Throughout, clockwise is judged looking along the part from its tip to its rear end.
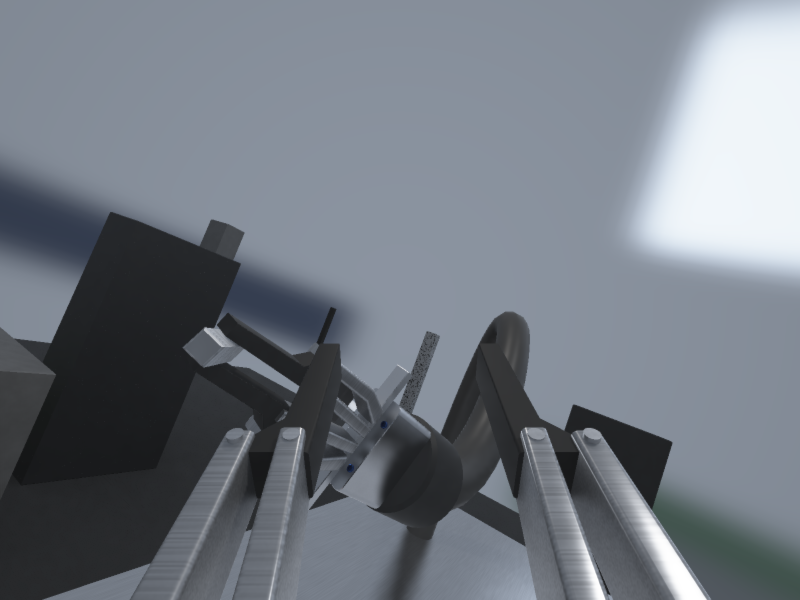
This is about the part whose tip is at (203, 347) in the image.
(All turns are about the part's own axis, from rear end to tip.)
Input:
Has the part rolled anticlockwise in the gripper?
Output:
No
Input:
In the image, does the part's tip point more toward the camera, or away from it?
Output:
Toward
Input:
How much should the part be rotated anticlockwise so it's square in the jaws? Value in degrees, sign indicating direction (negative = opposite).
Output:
5
